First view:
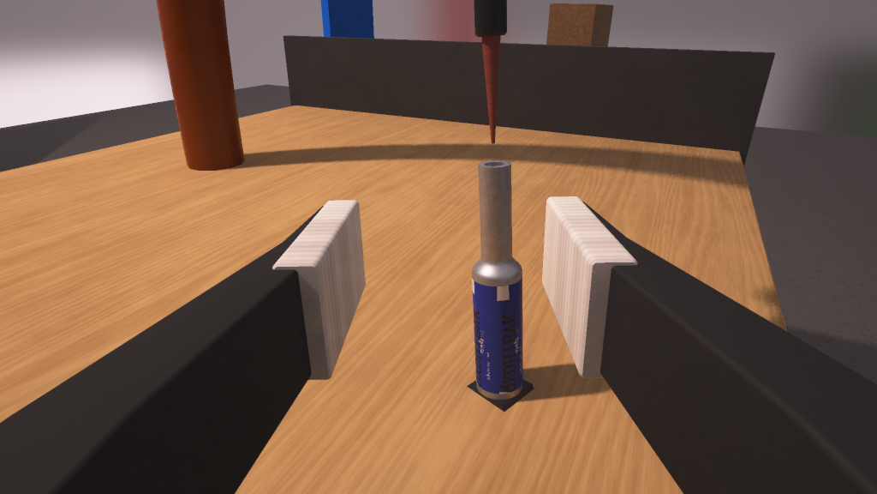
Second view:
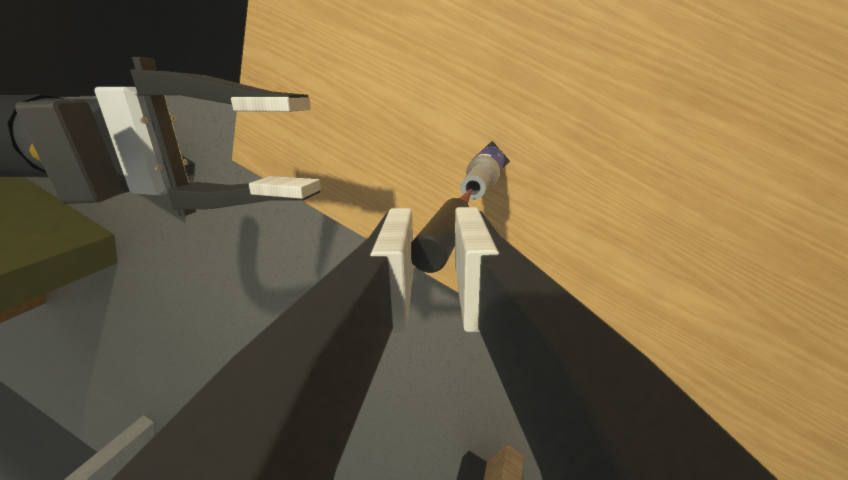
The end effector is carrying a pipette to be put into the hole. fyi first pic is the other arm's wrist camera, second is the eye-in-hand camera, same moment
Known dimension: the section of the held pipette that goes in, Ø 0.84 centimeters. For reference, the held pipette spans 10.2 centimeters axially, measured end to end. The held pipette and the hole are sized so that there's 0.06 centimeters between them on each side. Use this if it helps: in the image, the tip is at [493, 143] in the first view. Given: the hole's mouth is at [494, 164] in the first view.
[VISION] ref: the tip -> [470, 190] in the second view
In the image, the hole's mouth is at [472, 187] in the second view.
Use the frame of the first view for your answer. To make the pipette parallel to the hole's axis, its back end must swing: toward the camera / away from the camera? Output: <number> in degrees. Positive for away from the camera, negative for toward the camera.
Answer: 0
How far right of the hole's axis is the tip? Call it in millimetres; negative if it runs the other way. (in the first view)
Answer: 0
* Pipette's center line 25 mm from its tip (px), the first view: [492, 87]
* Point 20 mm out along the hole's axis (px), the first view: [493, 121]
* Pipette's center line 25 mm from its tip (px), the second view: [463, 200]
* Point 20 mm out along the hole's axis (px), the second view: [468, 194]
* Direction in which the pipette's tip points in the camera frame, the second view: [0.27, -0.35, 0.90]
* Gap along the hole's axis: 10 mm
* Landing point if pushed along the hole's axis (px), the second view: [472, 187]
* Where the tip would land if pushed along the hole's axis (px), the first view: [493, 164]
